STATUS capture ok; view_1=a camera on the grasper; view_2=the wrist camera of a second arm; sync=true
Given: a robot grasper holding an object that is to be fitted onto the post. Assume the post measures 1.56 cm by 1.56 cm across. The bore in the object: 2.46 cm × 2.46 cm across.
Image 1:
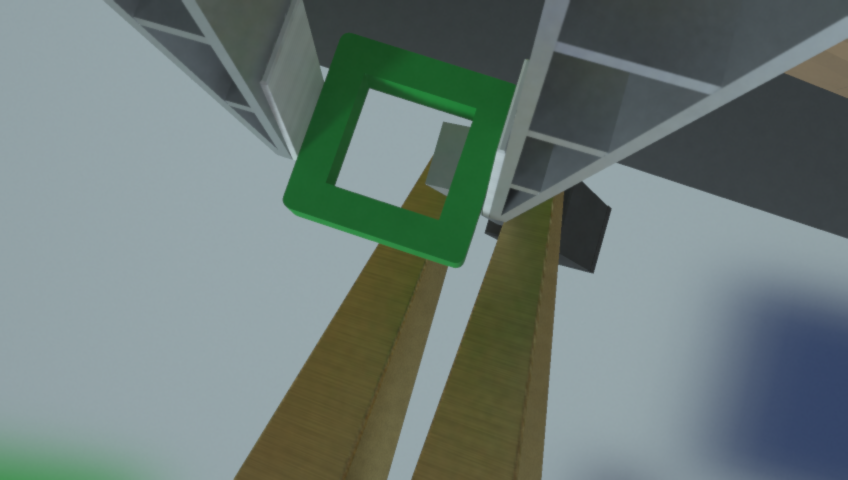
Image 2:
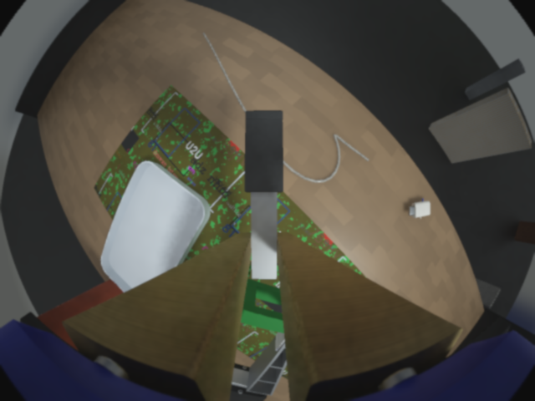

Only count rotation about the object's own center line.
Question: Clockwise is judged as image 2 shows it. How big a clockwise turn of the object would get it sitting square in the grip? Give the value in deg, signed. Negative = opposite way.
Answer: 2

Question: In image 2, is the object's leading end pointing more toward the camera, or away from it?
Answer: toward

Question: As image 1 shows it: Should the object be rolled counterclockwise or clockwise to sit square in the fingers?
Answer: counterclockwise
